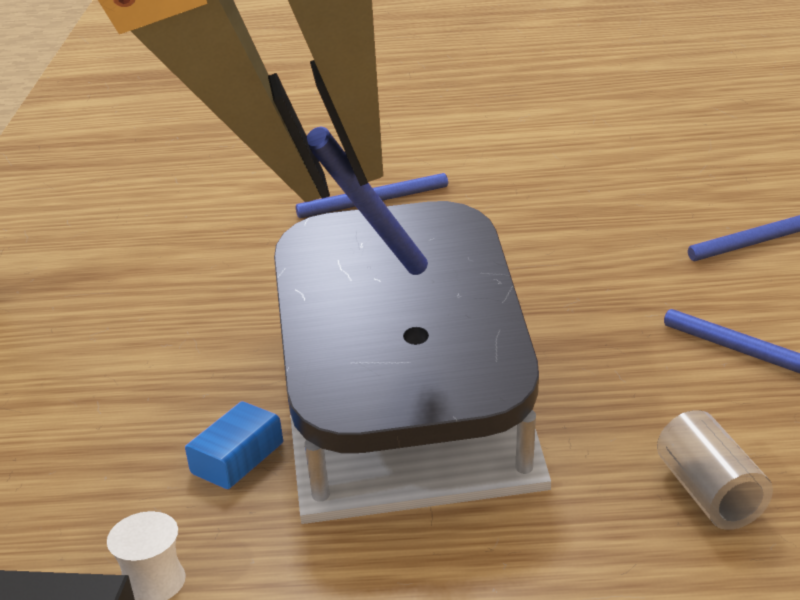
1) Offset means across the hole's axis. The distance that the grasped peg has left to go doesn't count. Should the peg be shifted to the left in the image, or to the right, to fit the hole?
It should be shifted to the left.
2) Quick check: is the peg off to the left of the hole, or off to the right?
It's off to the right.
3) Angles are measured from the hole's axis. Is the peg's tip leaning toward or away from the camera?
It's leaning away from the camera.
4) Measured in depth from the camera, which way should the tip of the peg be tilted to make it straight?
Toward the camera
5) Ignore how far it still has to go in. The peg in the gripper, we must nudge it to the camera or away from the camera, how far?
To the camera, 3.7 mm.
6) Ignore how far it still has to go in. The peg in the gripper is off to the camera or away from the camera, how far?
Away from the camera, 3.7 mm.
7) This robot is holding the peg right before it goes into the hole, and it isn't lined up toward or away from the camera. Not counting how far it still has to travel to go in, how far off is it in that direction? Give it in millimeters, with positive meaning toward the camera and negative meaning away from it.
-3.7 mm
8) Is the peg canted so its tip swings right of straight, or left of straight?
Right
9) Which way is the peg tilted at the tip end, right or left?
Right
